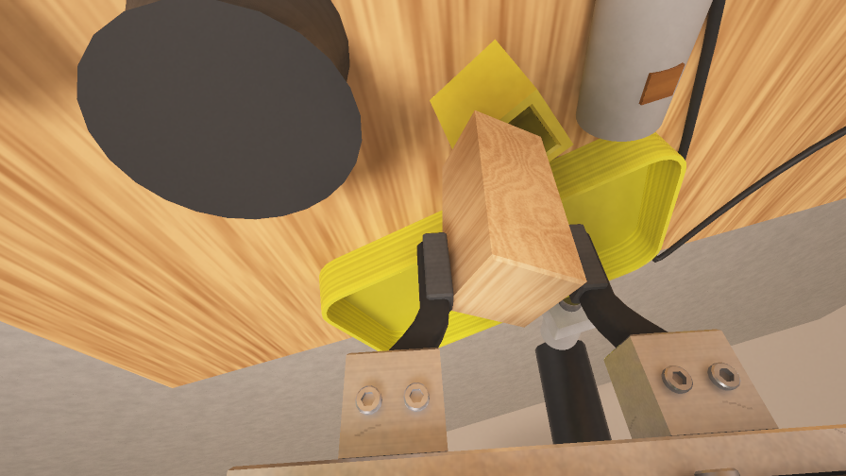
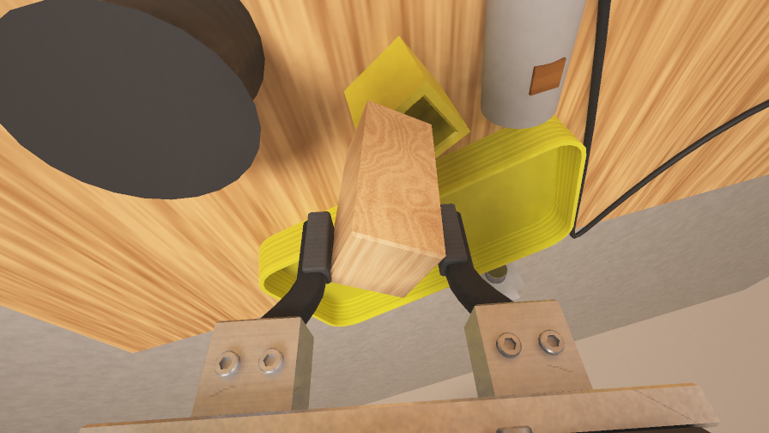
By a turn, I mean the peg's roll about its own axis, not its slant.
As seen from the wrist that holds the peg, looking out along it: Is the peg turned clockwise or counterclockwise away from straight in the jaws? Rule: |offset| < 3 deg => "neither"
clockwise
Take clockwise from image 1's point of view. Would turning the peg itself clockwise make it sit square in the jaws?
no
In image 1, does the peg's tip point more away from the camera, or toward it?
away
